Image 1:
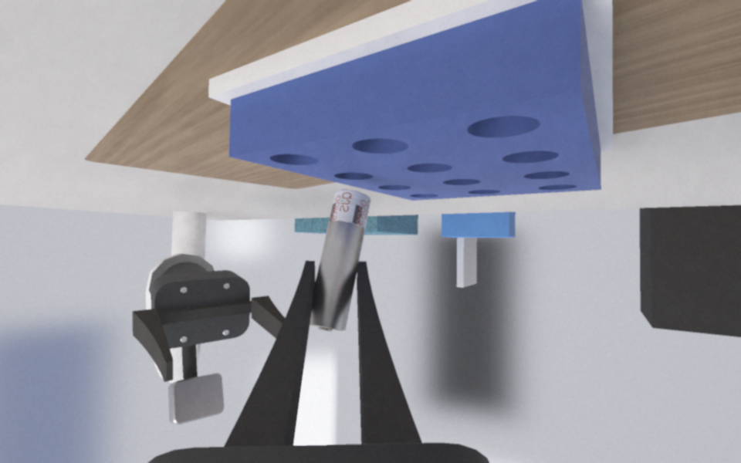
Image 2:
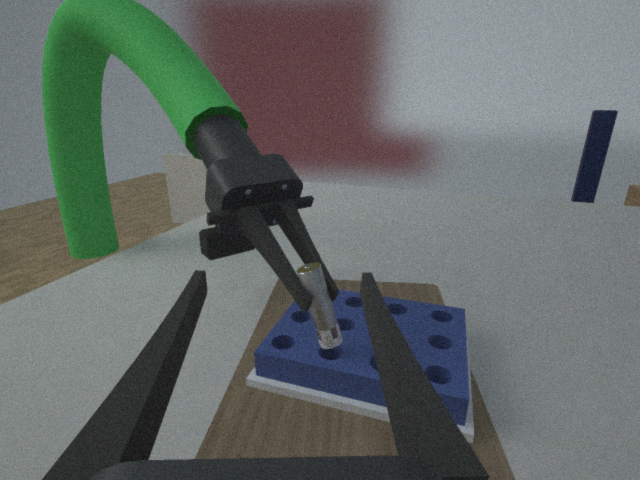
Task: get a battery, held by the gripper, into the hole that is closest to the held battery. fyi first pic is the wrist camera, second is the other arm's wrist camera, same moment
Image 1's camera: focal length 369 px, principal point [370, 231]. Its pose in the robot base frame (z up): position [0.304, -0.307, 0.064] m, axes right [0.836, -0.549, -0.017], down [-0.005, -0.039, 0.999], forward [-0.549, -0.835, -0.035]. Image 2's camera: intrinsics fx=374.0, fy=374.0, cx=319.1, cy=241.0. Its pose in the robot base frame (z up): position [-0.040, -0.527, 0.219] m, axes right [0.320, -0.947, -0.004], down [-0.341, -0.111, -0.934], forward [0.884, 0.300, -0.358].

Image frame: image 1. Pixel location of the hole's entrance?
[353, 176]
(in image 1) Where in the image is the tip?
[353, 196]
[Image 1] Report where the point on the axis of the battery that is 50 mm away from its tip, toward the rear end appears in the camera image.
[332, 295]
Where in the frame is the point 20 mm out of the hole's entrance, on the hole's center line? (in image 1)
[352, 216]
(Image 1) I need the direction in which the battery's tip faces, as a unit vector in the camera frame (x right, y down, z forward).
[0.18, -0.95, 0.25]
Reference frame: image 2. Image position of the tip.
[331, 342]
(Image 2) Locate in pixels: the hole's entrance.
[330, 351]
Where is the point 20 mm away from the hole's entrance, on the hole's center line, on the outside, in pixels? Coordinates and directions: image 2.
[330, 330]
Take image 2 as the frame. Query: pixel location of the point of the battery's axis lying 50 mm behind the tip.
[313, 285]
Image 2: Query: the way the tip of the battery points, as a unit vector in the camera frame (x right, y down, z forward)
[0.27, 0.92, 0.28]
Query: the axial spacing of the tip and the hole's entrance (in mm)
10 mm
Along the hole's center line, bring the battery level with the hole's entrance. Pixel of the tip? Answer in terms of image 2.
[331, 352]
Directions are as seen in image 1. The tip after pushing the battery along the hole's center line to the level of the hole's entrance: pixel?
[353, 176]
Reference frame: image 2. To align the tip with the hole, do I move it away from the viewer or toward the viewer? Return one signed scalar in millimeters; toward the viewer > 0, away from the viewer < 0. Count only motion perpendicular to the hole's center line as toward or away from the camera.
-1
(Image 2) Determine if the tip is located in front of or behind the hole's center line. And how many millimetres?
in front, 1 mm
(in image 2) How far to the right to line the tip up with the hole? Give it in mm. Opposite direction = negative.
-1
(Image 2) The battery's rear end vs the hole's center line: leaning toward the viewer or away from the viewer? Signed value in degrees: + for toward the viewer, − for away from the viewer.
-4
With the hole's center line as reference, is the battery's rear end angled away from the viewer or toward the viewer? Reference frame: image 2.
away
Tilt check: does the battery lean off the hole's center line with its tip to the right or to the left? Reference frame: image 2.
right
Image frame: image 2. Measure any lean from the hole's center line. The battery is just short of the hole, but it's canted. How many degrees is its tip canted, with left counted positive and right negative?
-16°
